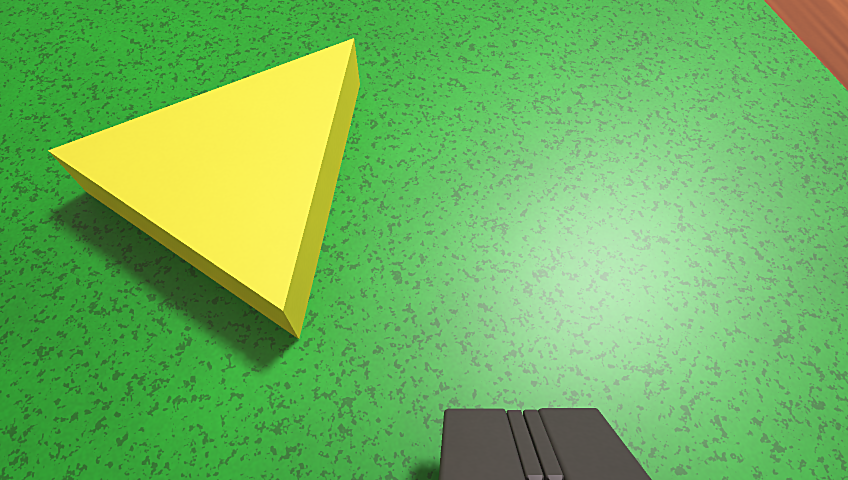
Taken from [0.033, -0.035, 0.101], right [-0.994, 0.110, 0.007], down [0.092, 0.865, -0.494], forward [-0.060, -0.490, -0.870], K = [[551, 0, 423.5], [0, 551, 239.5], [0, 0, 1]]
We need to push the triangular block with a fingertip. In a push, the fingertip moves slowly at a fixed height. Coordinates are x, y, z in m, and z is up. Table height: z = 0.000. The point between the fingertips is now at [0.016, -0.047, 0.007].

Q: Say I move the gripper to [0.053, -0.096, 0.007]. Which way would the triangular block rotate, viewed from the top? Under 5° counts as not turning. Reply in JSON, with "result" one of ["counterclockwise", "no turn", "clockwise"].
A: {"result": "clockwise"}
